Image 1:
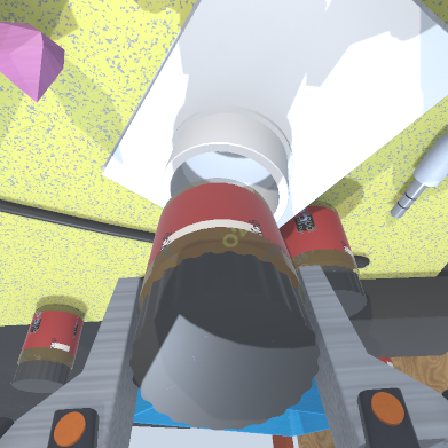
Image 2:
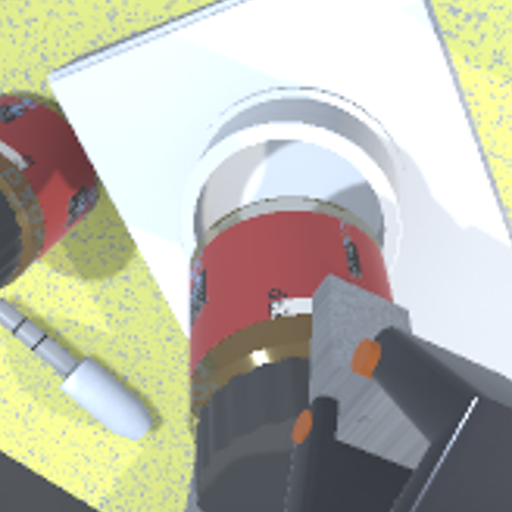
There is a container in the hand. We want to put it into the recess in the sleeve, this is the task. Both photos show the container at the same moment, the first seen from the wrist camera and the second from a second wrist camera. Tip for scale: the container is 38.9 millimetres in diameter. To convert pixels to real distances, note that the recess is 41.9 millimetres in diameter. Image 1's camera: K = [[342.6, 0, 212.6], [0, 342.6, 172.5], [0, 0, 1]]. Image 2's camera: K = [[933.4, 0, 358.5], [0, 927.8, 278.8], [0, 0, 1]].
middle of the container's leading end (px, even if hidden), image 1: [216, 228]
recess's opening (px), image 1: [223, 196]
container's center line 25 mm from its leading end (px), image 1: [219, 275]
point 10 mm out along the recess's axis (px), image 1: [220, 215]
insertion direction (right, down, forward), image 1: [0.14, -0.62, 0.77]
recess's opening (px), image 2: [289, 231]
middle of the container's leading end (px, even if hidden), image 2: [286, 266]
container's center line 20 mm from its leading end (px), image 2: [294, 338]
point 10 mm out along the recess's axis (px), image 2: [284, 249]
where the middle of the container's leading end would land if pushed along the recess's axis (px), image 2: [294, 232]
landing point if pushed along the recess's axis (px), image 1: [222, 194]
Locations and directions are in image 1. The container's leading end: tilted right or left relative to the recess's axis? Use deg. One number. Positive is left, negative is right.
7
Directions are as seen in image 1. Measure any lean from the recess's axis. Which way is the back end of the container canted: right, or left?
It's canted right.
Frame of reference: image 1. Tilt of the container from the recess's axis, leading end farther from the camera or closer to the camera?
farther
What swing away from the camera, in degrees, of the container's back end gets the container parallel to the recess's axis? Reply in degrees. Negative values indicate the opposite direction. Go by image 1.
19
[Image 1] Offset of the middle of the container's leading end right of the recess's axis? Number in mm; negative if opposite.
-0.5
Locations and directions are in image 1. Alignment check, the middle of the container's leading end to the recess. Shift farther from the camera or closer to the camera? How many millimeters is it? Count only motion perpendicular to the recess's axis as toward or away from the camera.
1.2 mm farther
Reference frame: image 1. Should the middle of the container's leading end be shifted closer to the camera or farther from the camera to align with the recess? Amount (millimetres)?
1.2 mm farther
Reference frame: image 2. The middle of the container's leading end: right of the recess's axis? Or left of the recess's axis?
right
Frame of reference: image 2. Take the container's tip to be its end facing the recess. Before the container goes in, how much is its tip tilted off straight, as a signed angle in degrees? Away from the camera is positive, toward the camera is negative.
-15°
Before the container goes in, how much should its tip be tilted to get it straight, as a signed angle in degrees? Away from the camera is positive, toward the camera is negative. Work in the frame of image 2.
+15°
